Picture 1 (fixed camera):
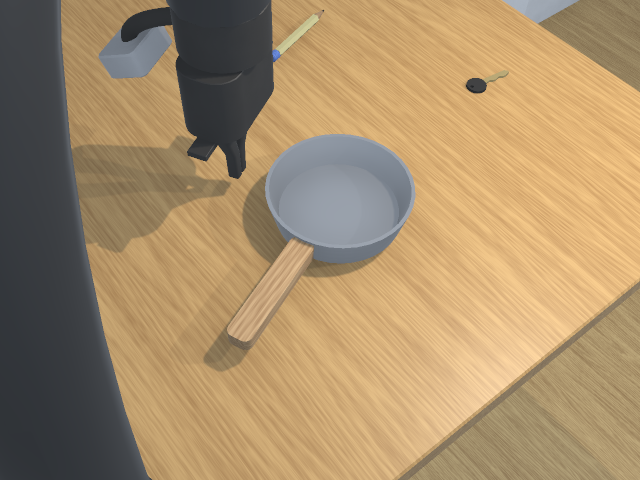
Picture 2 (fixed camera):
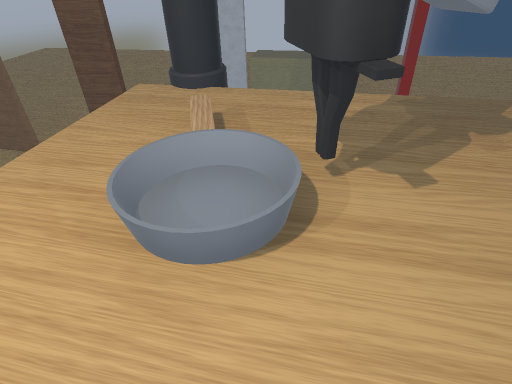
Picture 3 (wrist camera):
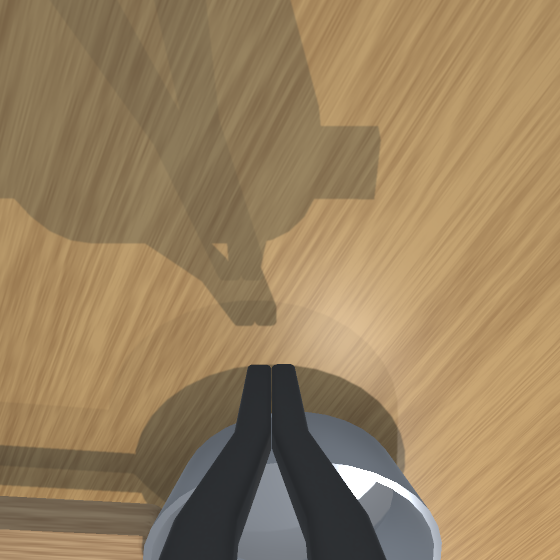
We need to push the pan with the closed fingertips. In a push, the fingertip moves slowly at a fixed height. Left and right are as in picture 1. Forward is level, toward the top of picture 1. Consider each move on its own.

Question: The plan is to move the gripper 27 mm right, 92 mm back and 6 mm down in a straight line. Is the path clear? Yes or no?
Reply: Yes

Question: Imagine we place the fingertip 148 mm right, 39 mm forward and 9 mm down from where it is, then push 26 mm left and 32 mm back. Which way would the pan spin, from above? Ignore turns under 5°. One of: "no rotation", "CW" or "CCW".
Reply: no rotation

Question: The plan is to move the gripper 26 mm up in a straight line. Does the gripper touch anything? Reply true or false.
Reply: false

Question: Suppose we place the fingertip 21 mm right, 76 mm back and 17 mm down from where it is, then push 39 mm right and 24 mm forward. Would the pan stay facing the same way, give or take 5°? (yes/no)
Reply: yes

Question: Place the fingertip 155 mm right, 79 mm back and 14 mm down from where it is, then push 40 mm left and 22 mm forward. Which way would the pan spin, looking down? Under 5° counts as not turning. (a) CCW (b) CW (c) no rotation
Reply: c

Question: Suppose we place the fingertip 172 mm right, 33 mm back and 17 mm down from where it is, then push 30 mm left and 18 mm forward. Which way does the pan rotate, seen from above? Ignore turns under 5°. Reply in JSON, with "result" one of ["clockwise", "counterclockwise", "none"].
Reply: {"result": "counterclockwise"}
